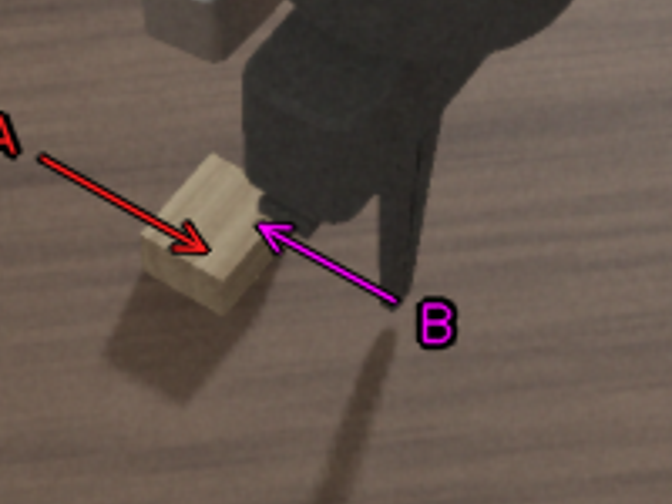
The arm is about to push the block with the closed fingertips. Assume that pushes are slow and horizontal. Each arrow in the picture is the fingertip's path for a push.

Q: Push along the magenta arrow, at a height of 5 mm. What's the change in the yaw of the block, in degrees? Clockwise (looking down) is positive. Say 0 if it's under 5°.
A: -12

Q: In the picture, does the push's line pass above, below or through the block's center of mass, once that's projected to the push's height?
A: Above it

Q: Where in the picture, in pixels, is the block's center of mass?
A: (217, 234)

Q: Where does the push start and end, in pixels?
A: From (395, 301) to (260, 226)
